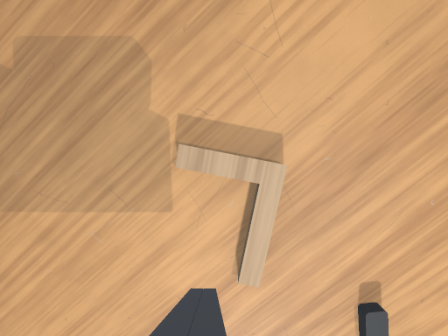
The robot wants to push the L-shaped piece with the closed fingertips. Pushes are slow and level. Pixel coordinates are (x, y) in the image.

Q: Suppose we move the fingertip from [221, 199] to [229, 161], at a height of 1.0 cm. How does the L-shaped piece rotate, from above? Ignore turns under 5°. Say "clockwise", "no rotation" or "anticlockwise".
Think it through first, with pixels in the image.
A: In the image, it goes mostly up.
The center of mass is at [245, 201].
The push's line passes left of the center of mass.
Pushing up, left of the center of mass, turns it clockwise.
Answer: clockwise
